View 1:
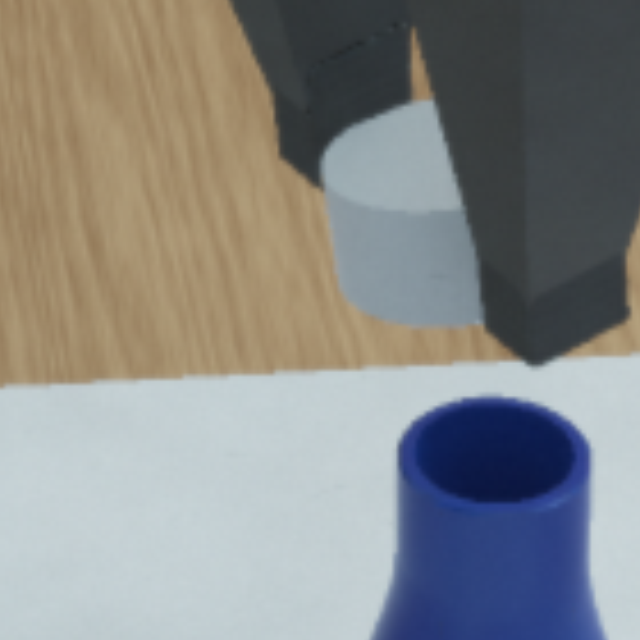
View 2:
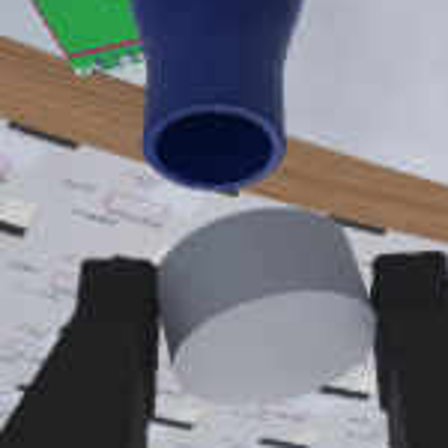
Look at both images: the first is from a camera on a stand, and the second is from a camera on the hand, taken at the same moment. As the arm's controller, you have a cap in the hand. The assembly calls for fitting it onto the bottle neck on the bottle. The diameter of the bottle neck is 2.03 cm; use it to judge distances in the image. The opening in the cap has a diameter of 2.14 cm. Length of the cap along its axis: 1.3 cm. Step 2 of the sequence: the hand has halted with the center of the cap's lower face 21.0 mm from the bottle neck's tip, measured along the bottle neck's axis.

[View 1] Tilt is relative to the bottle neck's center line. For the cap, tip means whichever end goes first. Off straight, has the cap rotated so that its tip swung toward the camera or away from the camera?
Toward the camera
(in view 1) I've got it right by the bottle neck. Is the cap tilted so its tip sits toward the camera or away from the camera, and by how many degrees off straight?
Tip toward the camera, 8°
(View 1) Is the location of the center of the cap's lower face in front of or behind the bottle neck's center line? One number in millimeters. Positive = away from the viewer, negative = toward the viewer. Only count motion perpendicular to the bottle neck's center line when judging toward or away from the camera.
+3.8
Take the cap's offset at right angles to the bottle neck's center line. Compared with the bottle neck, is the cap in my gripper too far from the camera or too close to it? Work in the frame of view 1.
It's too far from the camera.
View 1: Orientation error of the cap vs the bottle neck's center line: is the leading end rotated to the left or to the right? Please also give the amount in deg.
Right, 8°
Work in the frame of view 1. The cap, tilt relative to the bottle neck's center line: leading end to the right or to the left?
Right
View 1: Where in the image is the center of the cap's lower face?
(463, 267)
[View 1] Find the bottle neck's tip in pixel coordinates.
(494, 453)
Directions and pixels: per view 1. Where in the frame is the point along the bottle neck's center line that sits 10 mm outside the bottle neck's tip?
(496, 376)
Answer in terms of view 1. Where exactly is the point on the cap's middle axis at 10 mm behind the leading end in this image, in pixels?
(450, 181)
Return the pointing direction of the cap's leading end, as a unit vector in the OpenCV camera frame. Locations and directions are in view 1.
[0.17, 0.91, 0.37]
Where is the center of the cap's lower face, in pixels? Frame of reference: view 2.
(252, 268)
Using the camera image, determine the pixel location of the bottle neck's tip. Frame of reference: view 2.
(213, 149)
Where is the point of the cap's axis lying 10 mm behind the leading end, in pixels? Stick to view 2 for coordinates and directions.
(270, 330)
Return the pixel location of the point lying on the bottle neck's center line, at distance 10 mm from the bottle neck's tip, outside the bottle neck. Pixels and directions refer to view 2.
(213, 205)
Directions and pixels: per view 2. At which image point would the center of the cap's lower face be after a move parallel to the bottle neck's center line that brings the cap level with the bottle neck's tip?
(251, 146)
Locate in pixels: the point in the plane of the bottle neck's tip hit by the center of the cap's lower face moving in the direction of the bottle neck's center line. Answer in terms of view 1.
(459, 429)
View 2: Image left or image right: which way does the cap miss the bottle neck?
Image right
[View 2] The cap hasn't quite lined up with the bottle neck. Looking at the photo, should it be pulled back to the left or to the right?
It should be pulled back to the left.
